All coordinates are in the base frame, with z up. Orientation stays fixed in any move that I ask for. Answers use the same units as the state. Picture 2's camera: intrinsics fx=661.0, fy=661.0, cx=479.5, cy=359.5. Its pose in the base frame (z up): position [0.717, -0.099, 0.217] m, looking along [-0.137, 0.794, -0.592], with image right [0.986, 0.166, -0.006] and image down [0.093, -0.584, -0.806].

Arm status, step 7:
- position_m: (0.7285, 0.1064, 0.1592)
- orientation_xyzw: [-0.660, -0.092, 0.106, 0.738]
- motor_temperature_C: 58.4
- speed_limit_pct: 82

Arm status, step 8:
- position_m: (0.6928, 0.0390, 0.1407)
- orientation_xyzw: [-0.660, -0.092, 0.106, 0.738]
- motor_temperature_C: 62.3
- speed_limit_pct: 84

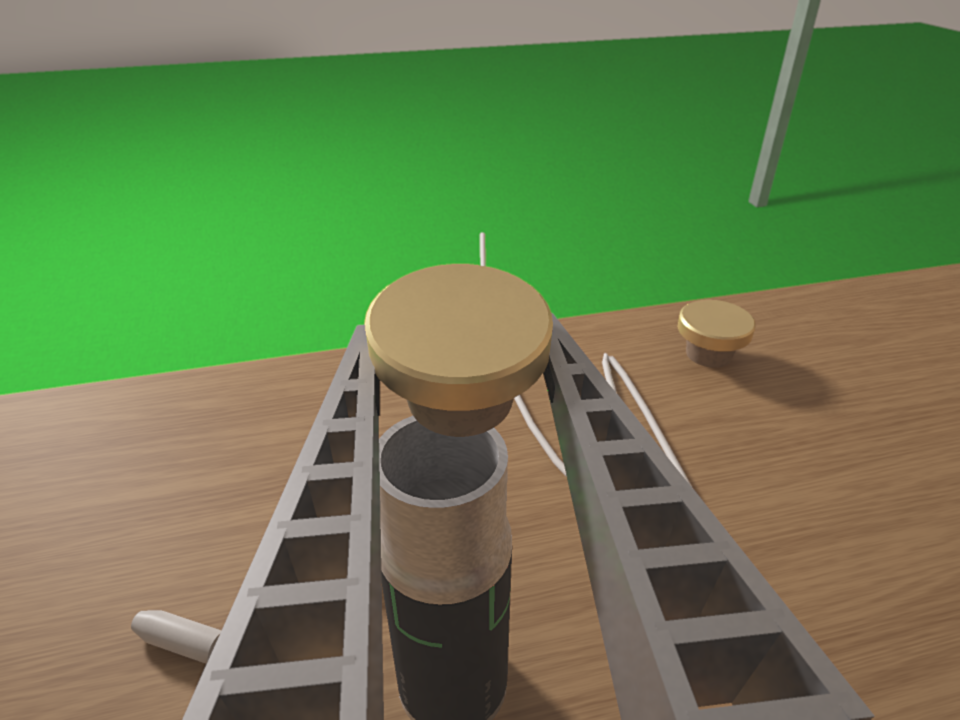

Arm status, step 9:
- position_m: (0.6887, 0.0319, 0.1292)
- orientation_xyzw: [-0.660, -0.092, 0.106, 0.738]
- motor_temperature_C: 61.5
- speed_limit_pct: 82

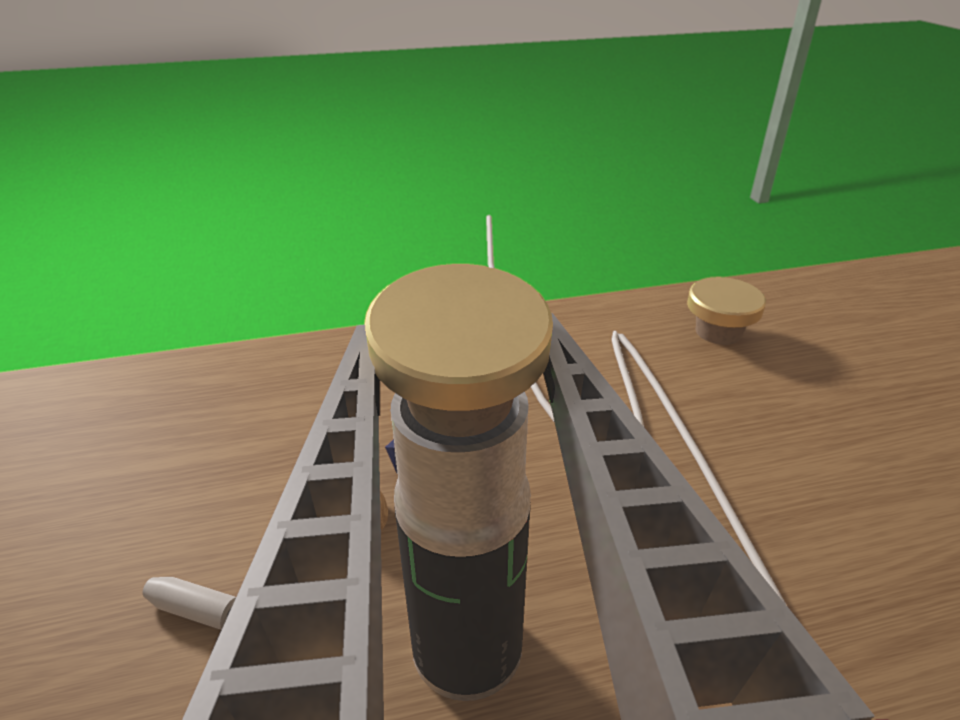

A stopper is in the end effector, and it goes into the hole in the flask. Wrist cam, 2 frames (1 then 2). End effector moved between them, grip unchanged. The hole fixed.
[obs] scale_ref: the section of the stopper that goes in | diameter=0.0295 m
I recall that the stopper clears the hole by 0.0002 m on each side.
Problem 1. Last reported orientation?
[-0.660, -0.092, 0.106, 0.738]
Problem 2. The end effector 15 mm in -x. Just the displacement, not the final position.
(-0.0150, 0.0000, 0.0000)
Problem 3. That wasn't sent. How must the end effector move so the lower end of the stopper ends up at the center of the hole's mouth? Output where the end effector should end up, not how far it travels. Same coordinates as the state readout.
(0.6882, 0.0332, 0.1257)
